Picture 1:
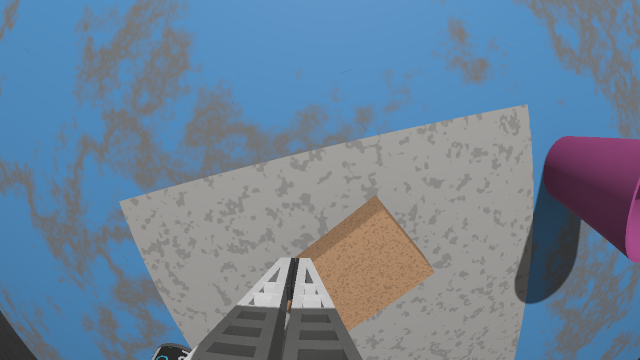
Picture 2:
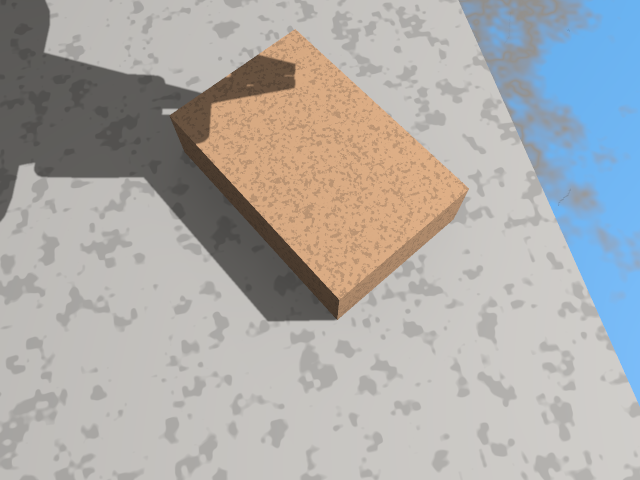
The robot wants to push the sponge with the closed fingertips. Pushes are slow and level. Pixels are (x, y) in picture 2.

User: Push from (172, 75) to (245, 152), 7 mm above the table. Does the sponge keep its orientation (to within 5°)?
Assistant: No.
